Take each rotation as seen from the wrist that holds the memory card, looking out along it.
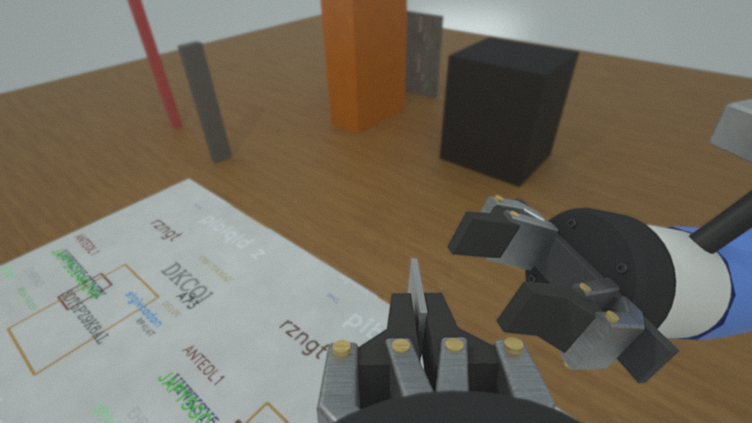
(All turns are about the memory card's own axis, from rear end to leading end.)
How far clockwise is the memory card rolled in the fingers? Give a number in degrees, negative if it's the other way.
4
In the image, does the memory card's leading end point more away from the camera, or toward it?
away
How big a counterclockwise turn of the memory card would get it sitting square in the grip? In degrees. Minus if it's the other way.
4
